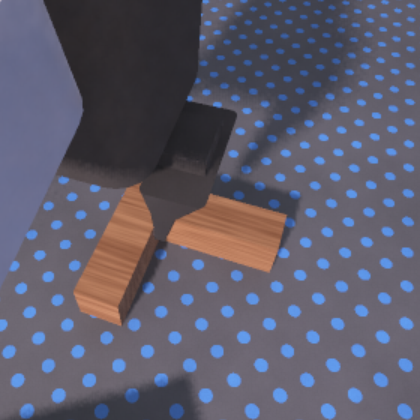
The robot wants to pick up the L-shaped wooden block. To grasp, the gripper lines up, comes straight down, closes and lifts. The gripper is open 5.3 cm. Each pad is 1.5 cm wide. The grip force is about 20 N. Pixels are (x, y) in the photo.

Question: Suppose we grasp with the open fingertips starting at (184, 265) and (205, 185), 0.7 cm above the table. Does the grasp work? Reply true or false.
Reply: true
